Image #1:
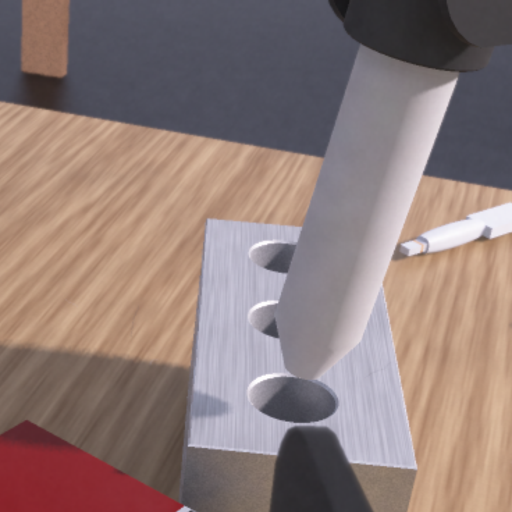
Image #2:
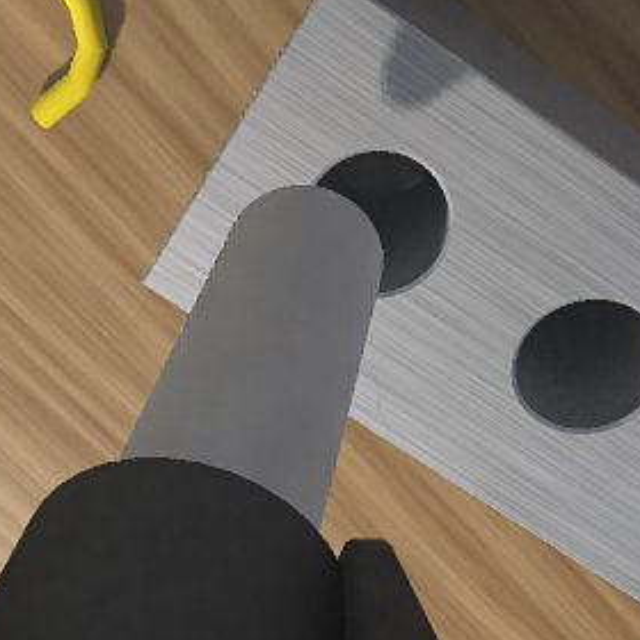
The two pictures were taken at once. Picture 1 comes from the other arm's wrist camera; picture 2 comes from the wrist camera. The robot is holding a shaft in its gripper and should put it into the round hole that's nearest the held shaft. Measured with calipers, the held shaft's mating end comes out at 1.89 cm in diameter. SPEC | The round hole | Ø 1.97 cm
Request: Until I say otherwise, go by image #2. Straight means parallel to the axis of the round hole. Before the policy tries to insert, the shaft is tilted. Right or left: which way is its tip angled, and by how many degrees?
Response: Right, 3 degrees
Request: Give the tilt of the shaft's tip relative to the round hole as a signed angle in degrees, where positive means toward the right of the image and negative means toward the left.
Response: +3°
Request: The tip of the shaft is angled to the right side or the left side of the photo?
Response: It is angled to the right side.
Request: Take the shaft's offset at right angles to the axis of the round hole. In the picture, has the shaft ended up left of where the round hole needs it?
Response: Yes
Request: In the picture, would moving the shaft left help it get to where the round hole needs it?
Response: No
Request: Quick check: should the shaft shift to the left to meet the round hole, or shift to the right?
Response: It should shift to the right.
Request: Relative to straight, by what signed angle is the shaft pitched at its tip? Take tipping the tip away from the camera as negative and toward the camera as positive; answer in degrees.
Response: +8°
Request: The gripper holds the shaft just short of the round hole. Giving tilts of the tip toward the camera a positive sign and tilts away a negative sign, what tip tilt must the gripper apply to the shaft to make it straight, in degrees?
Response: -8°
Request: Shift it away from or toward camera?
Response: Away
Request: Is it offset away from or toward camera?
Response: Toward
